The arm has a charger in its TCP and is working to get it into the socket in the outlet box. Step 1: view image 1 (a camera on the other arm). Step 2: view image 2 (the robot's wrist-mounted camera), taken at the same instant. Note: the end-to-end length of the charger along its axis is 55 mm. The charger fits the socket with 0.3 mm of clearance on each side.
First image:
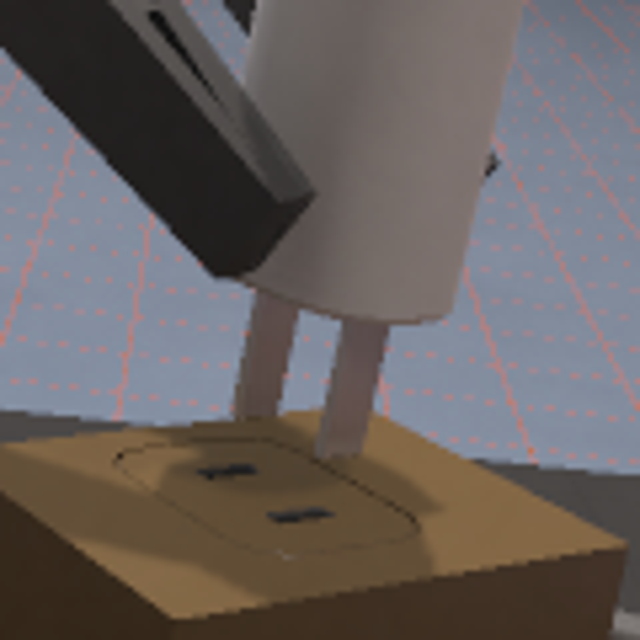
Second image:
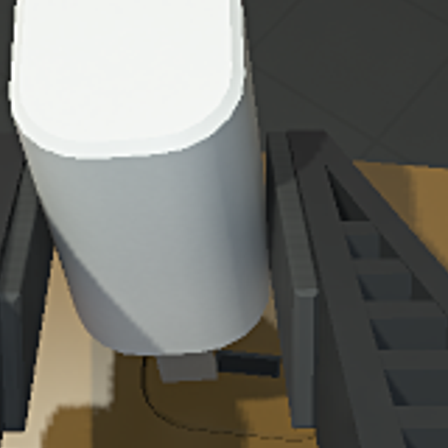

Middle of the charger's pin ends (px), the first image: (294, 436)
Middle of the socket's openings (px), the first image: (263, 492)
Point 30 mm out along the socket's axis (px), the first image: (303, 225)
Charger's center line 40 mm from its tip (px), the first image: (370, 81)
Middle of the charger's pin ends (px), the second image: (189, 326)
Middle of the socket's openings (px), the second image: (253, 315)
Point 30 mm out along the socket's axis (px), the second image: (252, 177)
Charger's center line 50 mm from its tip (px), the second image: (132, 63)
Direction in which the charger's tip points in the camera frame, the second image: [0.11, 0.64, 0.76]
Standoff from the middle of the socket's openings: 0.0041 m
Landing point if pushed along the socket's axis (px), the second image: (190, 342)
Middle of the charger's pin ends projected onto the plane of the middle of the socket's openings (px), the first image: (289, 470)

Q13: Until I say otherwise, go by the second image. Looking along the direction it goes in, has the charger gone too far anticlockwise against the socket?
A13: Yes

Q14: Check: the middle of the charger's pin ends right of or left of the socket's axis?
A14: Left

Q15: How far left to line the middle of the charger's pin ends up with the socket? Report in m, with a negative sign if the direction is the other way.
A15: -0.0076

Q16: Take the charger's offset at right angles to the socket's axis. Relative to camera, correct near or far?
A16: Far

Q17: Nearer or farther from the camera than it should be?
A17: nearer

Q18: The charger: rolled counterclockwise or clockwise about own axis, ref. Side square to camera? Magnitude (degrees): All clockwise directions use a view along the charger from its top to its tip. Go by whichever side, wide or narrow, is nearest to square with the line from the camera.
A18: Clockwise, 10°

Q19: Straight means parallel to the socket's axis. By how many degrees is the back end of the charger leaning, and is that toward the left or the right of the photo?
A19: 4°, toward the left.
